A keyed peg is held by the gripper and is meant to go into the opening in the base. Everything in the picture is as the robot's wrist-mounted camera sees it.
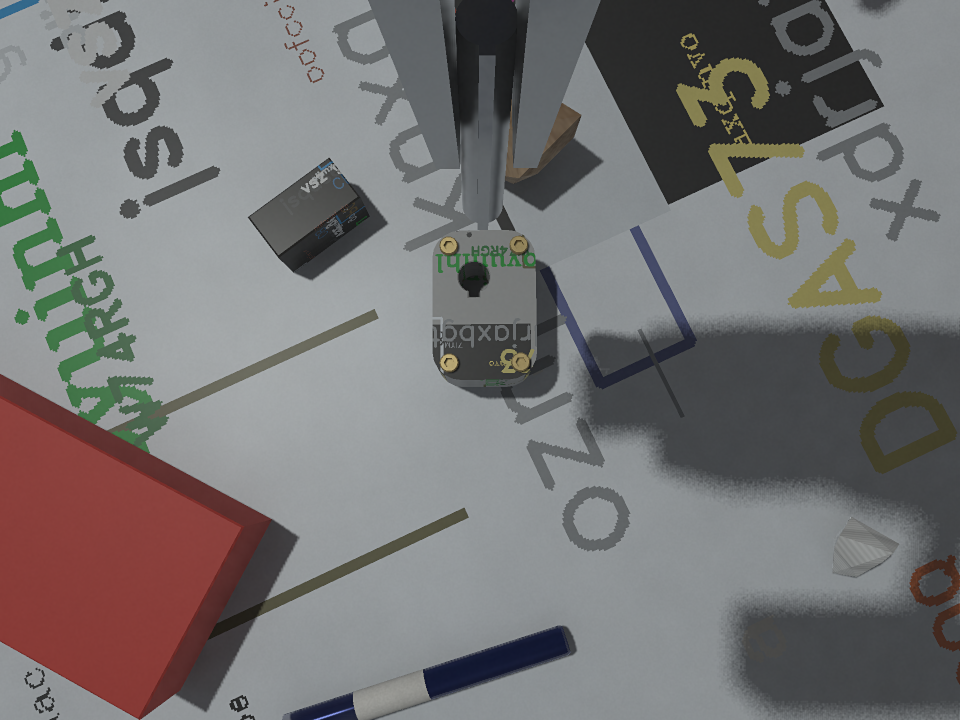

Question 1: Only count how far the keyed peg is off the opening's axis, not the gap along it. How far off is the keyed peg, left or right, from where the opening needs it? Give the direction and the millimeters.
3.5 mm right
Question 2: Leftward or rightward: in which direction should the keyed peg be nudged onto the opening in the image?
Leftward
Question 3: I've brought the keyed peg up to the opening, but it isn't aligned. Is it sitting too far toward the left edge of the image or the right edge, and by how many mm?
The right edge, 3.5 mm
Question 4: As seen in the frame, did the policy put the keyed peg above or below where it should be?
Below
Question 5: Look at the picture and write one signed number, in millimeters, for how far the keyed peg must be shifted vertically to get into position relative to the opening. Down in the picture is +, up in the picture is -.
-3.1 mm
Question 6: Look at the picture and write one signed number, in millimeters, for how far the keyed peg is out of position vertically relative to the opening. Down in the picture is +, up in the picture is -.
+3.1 mm
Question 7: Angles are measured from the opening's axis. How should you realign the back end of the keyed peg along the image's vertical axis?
Tilt it down
